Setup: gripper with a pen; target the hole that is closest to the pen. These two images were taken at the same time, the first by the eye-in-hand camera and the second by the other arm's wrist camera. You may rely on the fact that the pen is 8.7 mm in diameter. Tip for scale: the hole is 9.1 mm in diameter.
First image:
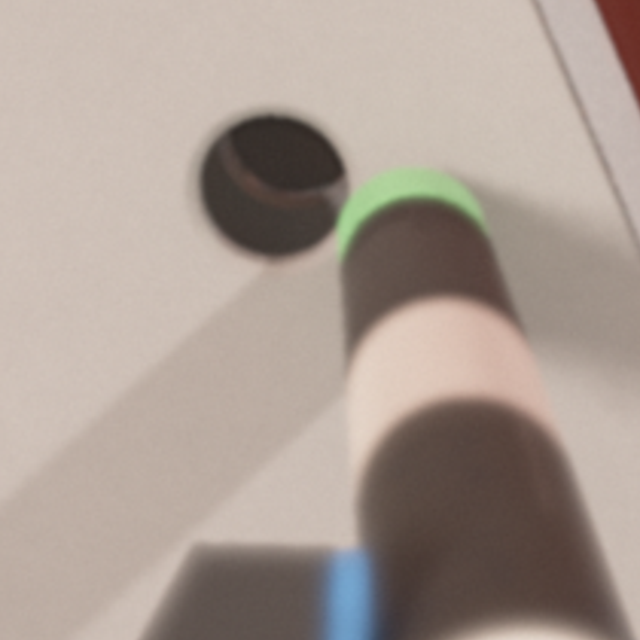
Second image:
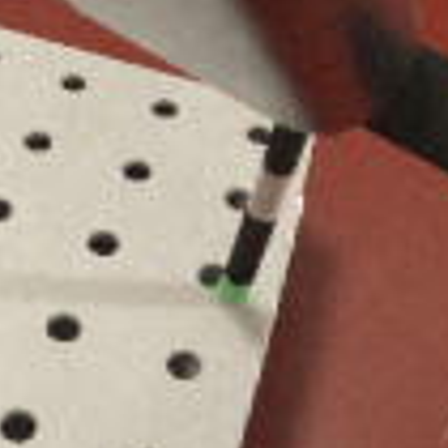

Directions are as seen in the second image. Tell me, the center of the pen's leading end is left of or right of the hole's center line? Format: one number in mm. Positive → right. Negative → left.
6
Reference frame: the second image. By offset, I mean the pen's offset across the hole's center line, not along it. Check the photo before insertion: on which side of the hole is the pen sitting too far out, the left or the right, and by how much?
The right, 6 mm
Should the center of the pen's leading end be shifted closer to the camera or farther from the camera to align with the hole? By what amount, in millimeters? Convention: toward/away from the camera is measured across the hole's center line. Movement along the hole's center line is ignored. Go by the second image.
farther, 6 mm
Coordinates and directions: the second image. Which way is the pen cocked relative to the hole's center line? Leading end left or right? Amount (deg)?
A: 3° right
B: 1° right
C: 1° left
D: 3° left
D
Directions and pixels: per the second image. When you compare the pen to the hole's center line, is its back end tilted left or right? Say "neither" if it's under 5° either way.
neither
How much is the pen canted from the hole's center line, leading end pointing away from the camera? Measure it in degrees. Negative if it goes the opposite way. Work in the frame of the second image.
1
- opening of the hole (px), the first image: (272, 191)
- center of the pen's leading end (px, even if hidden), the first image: (411, 236)
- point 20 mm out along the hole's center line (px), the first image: (246, 262)
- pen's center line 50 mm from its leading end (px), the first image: (462, 484)
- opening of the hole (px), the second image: (214, 275)
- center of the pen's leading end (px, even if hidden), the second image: (231, 295)
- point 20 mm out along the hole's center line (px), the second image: (226, 227)
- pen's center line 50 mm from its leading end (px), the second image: (276, 171)
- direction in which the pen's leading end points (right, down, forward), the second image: [-0.17, 0.79, 0.59]
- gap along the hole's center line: 0 mm
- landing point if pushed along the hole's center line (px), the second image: (231, 296)
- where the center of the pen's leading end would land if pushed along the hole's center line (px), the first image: (411, 235)
